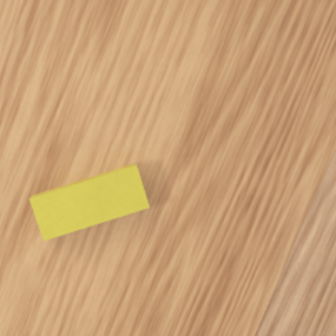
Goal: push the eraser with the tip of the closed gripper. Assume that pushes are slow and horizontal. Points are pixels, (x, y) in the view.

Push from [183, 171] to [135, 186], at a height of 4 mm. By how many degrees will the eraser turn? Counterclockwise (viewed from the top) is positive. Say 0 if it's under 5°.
0
